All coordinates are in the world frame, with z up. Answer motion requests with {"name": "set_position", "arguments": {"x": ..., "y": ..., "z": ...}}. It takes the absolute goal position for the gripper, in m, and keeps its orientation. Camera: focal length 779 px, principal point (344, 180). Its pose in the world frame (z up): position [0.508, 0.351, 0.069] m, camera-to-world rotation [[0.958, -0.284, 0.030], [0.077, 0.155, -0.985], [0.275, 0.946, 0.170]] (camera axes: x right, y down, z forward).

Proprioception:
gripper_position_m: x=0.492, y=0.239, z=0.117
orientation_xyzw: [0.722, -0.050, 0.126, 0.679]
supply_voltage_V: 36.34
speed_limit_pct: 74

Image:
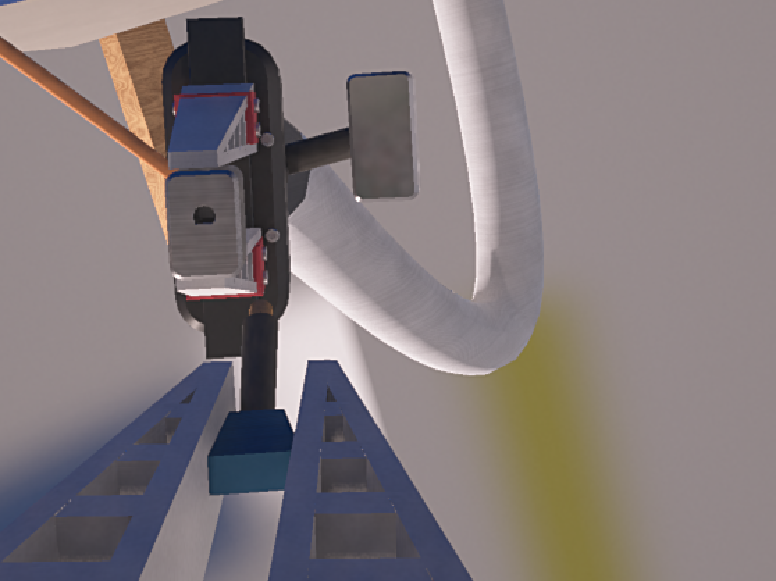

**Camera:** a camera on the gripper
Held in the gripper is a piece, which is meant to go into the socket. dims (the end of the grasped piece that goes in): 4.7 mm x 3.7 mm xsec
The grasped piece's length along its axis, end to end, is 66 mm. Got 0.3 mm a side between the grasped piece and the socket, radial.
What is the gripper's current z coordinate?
0.117
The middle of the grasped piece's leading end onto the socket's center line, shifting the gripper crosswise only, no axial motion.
{"name": "set_position", "arguments": {"x": 0.482, "y": 0.238, "z": 0.098}}
